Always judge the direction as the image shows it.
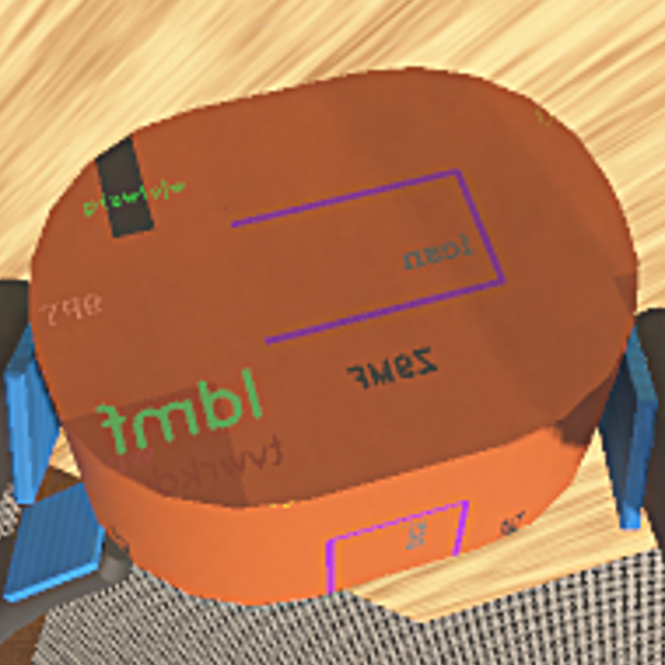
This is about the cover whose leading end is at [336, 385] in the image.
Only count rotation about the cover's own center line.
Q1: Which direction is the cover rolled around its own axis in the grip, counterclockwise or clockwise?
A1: Counterclockwise
